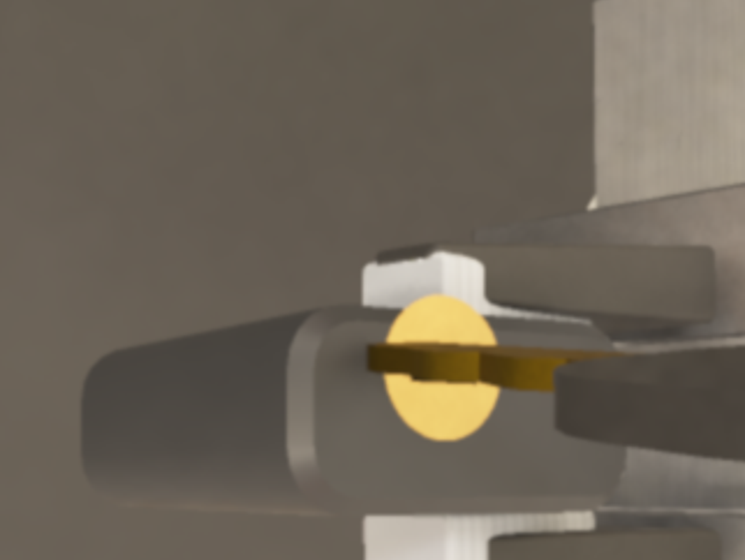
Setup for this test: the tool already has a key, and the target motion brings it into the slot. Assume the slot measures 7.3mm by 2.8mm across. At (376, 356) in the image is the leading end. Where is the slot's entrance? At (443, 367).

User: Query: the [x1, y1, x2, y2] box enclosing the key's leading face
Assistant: [366, 342, 387, 371]
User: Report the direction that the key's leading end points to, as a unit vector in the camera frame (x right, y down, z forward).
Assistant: [-0.43, -0.07, 0.90]
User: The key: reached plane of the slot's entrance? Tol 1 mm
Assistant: Yes
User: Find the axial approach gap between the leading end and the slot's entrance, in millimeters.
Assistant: 0 mm
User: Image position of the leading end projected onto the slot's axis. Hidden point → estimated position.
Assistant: (445, 367)
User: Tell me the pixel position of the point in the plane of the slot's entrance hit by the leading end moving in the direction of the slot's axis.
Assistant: (374, 356)
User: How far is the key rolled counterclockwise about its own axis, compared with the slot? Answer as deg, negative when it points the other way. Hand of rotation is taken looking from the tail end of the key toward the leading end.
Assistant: 6.9
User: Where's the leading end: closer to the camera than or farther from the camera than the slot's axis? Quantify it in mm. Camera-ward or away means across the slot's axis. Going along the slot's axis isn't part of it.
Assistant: Closer, 7 mm
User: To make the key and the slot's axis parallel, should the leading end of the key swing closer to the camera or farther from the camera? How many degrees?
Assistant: Closer, 3.4 degrees
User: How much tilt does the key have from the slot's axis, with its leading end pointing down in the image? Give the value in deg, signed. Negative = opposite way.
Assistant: -6.8
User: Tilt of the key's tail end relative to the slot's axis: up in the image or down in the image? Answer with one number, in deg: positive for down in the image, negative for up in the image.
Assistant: 6.8
